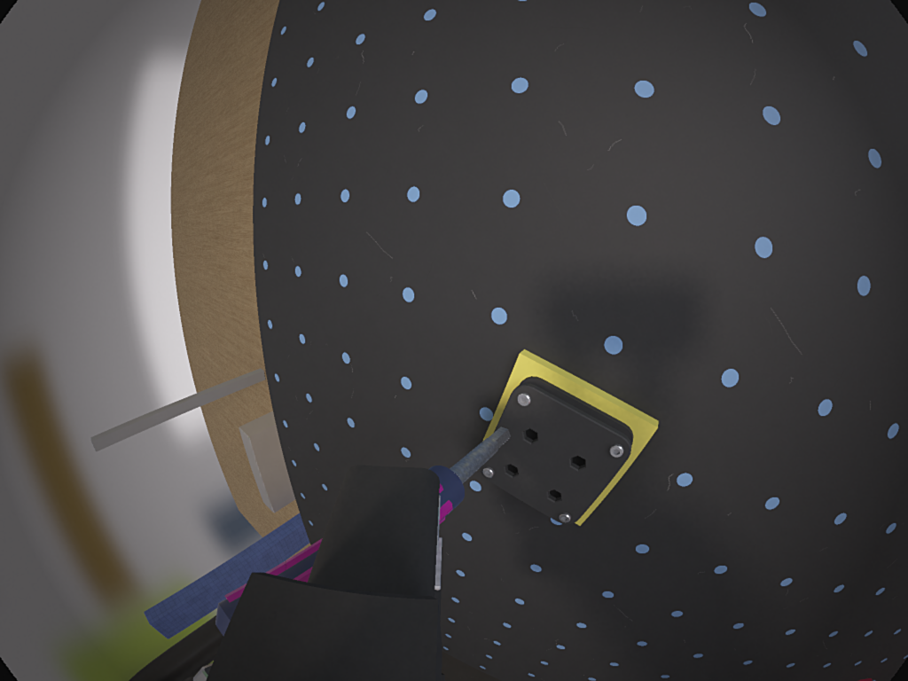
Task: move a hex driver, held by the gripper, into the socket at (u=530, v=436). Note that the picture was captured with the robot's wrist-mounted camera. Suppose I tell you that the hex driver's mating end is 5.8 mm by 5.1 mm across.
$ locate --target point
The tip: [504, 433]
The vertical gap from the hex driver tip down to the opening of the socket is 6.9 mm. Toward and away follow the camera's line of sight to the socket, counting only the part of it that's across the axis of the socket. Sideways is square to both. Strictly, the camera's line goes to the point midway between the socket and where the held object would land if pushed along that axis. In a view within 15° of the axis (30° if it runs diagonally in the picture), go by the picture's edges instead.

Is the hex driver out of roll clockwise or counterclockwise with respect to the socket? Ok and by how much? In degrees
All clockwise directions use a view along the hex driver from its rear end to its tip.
16° counterclockwise
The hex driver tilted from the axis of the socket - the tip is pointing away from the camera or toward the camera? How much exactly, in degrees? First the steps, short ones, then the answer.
Tip at [504, 433]
30 mm back along its center line: [458, 473]
If it were straight, that would be at [461, 481]
The difference has a component of 4.0 px toward the camera
At about 2.18 px/mm, that's 4.0 / 2.18 = 1.8 mm
Its rear end leans asin(1.8 / 30) = 3° that way, so its tip points away from the camera
Answer: 3° away
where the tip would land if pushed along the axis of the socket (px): [511, 424]
